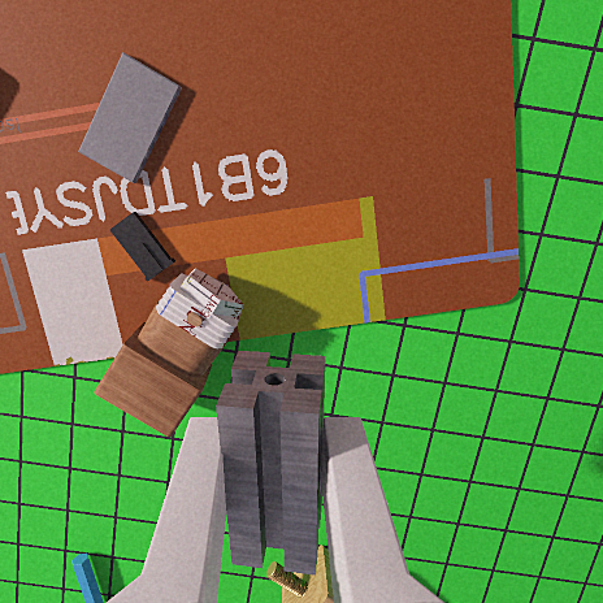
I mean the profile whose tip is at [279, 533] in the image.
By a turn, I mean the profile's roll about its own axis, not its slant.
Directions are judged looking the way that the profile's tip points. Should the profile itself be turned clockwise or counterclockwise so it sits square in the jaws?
Counterclockwise
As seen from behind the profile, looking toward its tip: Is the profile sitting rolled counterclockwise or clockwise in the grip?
Clockwise
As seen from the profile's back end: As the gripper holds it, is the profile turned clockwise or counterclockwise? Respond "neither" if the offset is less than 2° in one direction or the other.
Clockwise
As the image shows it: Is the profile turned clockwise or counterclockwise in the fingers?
Clockwise
